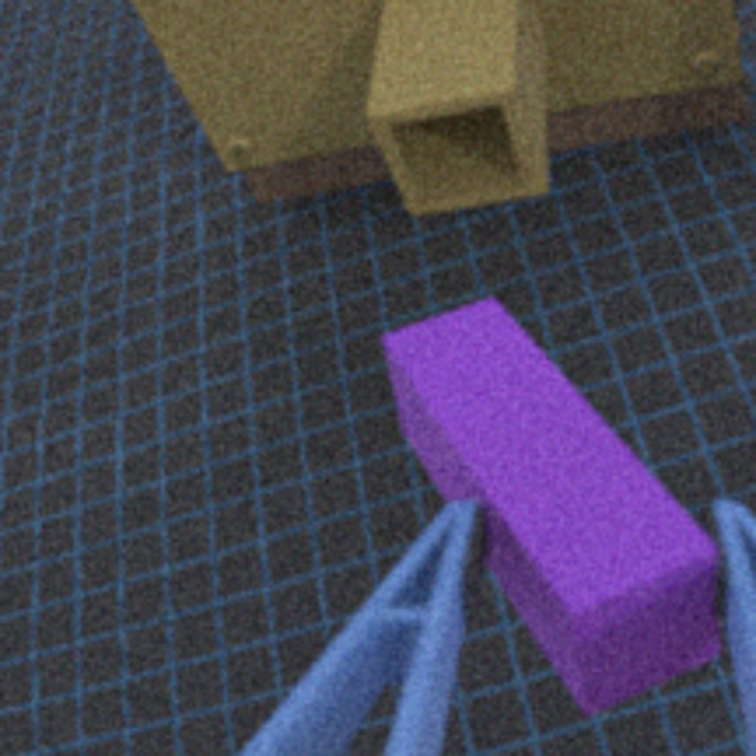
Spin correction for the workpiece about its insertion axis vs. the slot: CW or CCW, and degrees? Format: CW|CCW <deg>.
CCW 11

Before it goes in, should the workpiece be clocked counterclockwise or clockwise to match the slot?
counterclockwise

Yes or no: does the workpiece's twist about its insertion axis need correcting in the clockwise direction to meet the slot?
No

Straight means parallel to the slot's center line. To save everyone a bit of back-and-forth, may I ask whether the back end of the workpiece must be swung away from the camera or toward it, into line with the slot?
Away

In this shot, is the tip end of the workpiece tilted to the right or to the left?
It's tilted to the left.

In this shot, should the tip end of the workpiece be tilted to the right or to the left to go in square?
It should be tilted to the right.

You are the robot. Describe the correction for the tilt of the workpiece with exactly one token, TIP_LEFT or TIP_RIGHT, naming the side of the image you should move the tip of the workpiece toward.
TIP_RIGHT

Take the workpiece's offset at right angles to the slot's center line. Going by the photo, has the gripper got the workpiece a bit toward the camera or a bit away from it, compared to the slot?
A bit away from the camera, 3.3 mm.

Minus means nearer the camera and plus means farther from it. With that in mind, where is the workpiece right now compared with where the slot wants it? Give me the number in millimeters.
+3.3 mm

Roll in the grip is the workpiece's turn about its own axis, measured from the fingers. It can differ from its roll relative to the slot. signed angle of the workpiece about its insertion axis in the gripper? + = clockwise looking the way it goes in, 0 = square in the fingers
-5°
